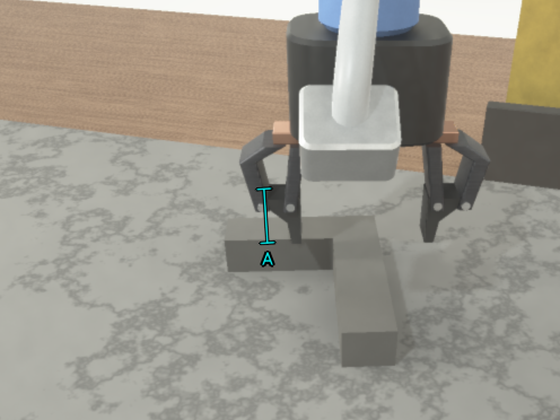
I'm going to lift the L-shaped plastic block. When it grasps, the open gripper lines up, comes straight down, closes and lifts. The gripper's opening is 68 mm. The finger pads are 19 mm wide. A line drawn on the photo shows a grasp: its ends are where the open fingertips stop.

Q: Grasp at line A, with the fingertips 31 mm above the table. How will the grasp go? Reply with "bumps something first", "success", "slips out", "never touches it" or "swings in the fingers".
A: never touches it
